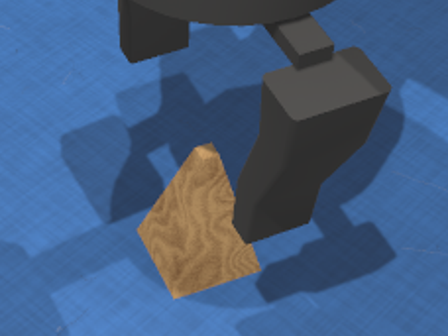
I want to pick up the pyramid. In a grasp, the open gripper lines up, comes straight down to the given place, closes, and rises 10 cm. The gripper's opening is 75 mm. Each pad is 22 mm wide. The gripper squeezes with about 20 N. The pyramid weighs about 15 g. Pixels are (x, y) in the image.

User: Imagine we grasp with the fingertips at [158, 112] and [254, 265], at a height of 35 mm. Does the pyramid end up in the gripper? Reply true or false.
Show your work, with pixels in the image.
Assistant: Way in: clear.
The fingers overlap it by 17 mm from their tips.
Width at the pads: 14 mm
Once gripped, the pads press on it about 15° from head-on.
Weight: about 15 g
Center of mass: [200, 222], 0 mm horizontally from the middle of where it's gripped
The pads can hold that.
Answer: true
